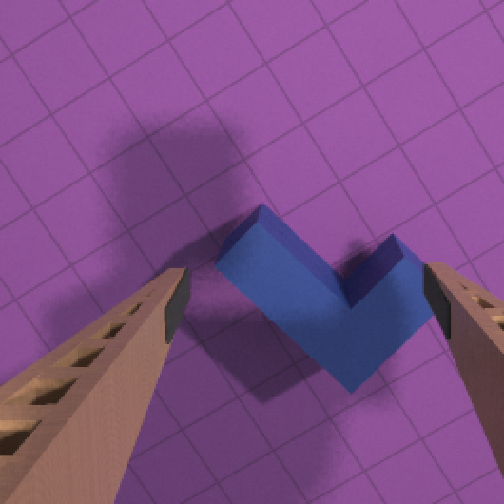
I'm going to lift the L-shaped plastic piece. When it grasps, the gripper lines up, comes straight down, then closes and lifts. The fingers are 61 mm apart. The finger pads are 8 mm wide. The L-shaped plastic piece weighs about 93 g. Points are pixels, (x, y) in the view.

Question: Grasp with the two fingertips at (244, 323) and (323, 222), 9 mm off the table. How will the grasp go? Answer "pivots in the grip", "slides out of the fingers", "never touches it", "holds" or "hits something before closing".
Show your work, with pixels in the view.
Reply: Way in: clear.
The fingers overlap it by 25 mm from their tips.
Width at the pads: 27 mm
Once gripped, the pads press on it about 5° from head-on.
Weight: about 93 g
Center of mass: (330, 292), 21 mm horizontally from the middle of where it's gripped
The pads can hold that.
Answer: holds
